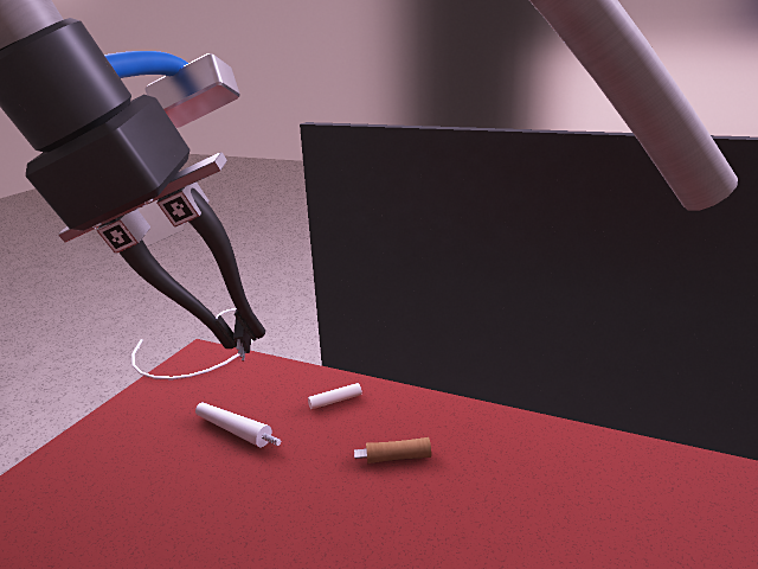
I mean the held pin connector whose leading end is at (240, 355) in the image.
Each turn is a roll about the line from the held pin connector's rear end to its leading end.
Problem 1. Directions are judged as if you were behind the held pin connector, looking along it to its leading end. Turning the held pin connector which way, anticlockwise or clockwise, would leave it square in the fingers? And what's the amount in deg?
22 degrees clockwise
